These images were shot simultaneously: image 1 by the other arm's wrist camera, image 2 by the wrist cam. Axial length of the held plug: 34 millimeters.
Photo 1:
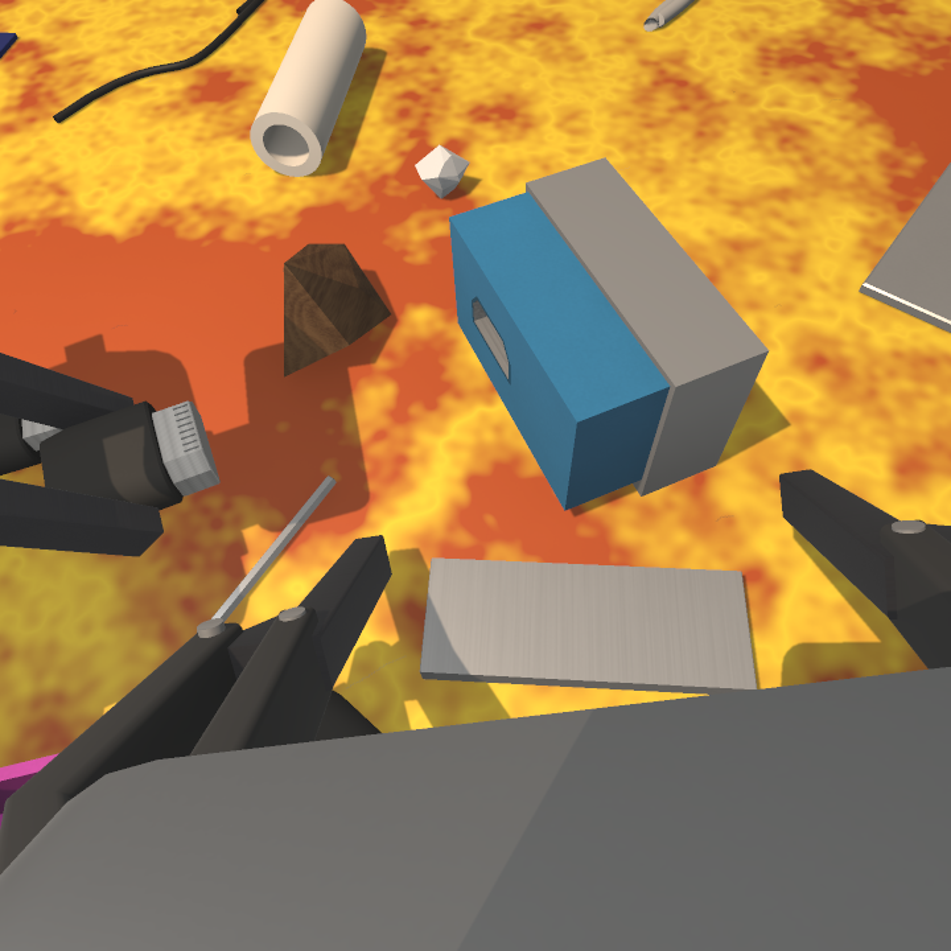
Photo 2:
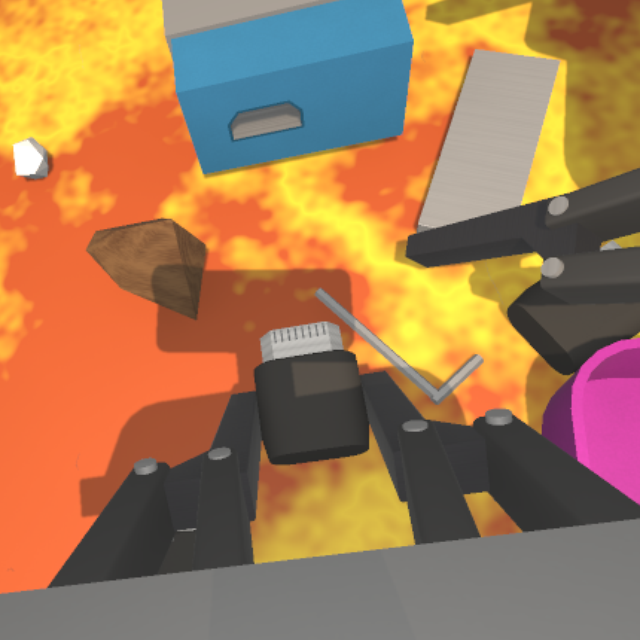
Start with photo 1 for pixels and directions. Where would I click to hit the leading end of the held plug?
(203, 436)
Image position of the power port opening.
(490, 335)
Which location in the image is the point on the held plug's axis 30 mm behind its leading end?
(75, 482)
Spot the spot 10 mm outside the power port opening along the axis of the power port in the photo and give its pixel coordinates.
(454, 348)
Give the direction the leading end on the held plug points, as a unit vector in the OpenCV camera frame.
[0.92, -0.36, 0.17]
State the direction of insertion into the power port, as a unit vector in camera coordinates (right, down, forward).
[0.92, -0.36, 0.17]
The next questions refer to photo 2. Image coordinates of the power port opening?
(265, 120)
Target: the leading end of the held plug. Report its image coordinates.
(299, 333)
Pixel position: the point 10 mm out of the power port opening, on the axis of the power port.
(269, 145)
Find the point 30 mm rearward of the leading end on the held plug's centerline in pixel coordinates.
(316, 439)
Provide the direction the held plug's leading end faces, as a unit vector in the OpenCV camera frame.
[-0.10, -0.92, 0.38]
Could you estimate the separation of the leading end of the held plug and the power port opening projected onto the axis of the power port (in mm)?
74.9 mm
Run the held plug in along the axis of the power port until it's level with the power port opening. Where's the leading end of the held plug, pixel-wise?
(265, 120)
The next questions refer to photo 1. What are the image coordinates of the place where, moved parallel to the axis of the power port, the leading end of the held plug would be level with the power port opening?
(490, 334)
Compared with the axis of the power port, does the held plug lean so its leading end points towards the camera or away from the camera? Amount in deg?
0°
